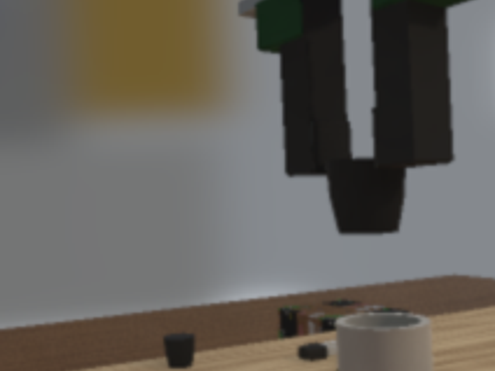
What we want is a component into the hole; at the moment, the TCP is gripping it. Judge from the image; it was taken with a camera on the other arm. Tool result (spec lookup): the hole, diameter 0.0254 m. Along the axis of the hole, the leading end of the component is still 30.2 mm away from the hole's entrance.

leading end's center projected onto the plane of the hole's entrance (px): [372, 322]
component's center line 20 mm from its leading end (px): [365, 172]
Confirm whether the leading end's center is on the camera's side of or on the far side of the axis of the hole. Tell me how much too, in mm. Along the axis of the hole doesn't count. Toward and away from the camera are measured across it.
Can't tell exactly from this view: somewhere between 13.0 mm to the camera's side and 5.0 mm to the far side. I'd look again from closer, or from another side.
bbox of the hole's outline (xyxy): [344, 314, 421, 327]
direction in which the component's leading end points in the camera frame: [0.05, 1.00, 0.04]
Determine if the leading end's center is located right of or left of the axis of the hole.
left
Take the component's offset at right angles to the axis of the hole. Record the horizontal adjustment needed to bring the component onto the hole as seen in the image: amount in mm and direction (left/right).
3.2 mm right
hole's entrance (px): [382, 320]
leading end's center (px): [368, 232]
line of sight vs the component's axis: 86 degrees
